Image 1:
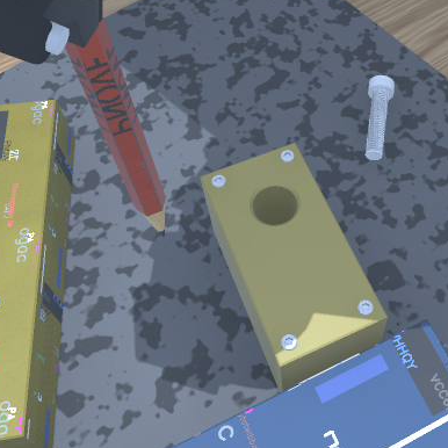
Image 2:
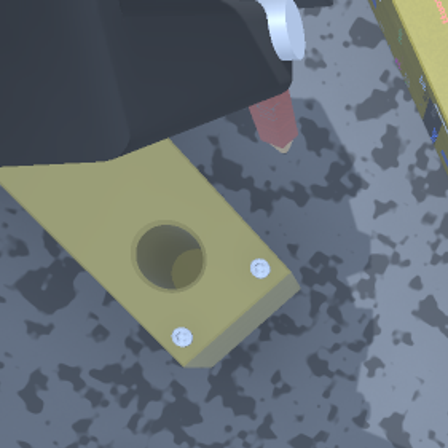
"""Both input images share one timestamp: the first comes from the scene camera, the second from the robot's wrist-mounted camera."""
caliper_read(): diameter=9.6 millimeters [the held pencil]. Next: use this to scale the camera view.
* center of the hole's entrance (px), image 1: [274, 203]
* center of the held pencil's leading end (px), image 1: [163, 235]
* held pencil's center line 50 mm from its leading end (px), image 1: [130, 151]
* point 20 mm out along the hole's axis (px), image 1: [272, 173]
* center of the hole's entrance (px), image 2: [168, 256]
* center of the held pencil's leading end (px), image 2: [284, 153]
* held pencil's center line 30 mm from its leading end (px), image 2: [273, 114]
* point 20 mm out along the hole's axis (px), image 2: [149, 244]
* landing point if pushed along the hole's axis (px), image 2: [286, 159]
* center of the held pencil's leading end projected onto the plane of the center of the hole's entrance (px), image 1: [166, 243]
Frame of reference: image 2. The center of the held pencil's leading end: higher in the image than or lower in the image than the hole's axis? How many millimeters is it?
higher, 25.6 mm
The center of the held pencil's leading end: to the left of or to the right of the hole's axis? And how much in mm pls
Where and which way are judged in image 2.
right, 30.2 mm
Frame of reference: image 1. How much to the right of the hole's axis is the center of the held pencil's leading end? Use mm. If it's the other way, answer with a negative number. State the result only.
-39.2
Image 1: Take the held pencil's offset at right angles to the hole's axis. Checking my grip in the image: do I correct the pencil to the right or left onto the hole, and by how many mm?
Right, 39.2 mm
